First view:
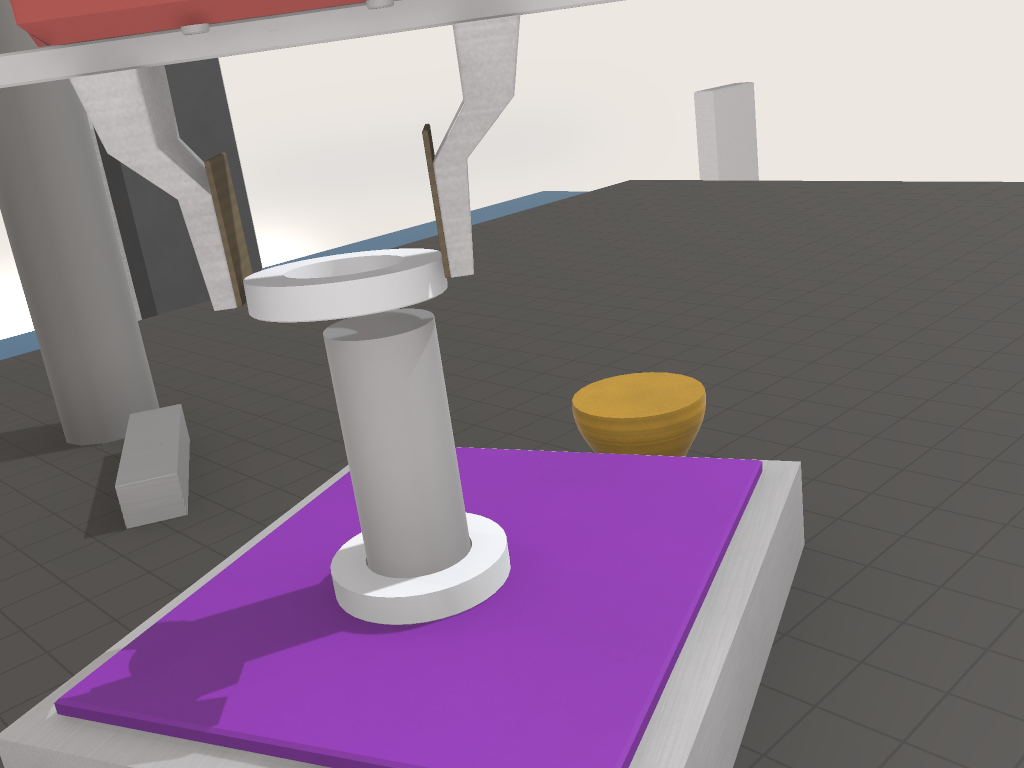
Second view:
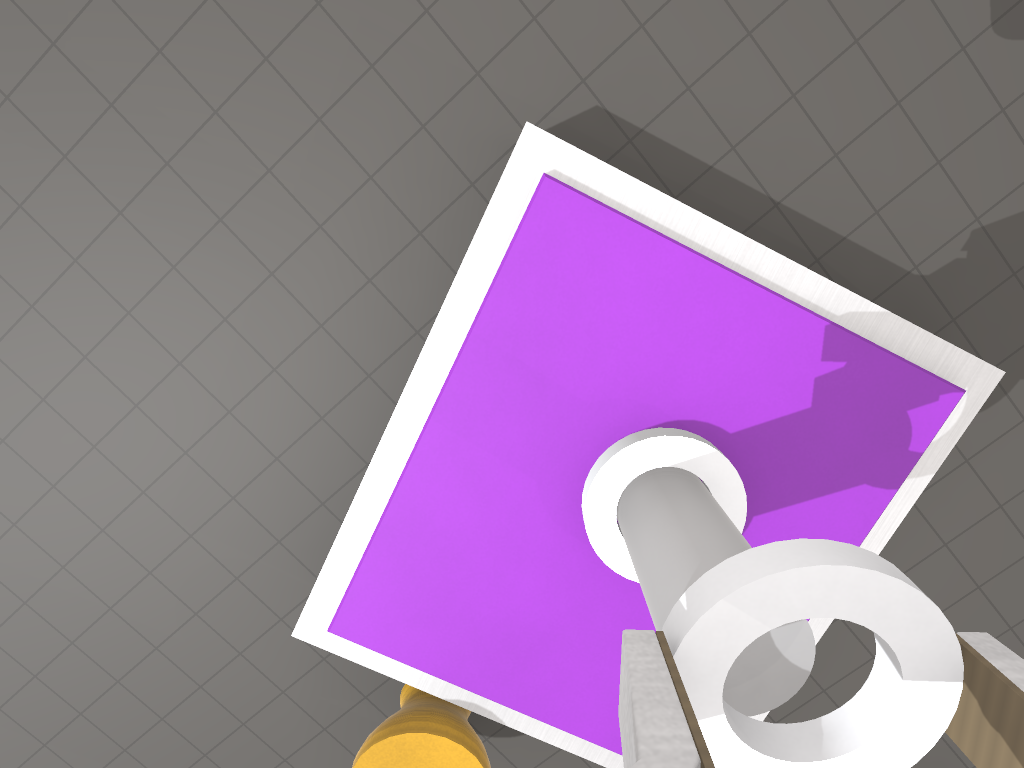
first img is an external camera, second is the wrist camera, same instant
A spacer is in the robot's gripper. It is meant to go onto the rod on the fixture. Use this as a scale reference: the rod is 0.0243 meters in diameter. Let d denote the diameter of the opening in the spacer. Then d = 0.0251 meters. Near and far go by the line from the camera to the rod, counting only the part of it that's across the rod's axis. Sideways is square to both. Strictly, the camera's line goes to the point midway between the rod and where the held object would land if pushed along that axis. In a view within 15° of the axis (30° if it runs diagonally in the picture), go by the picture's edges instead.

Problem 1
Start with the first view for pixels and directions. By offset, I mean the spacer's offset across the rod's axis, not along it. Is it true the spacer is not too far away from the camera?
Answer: Yes
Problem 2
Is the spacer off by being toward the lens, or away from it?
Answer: Toward the lens, 4.8 mm.
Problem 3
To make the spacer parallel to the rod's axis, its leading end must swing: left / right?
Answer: right
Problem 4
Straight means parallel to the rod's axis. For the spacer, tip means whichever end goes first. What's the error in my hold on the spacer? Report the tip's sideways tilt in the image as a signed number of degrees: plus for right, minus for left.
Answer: -1.5°
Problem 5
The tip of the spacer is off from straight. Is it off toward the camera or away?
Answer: toward
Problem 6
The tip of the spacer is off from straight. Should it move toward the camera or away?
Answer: away
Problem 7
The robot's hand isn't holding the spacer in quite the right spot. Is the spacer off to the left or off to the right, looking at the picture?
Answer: It's off to the left.
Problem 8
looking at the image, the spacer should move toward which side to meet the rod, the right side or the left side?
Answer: the right side
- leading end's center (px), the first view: (349, 299)
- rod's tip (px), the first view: (378, 324)
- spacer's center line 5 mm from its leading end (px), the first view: (346, 275)
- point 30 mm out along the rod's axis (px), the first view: (354, 185)
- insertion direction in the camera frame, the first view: [0.13, 0.94, 0.32]
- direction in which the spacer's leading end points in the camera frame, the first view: [0.11, 0.96, 0.27]
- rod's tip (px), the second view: (742, 656)
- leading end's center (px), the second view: (791, 657)
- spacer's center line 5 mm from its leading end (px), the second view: (805, 682)
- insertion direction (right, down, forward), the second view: [0.01, -0.23, 0.97]
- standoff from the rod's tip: 0.0074 m
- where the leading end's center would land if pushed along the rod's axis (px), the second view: (772, 627)
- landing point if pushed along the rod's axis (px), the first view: (356, 333)
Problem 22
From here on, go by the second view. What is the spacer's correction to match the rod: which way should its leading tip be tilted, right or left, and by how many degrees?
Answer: Left, 2.5 degrees
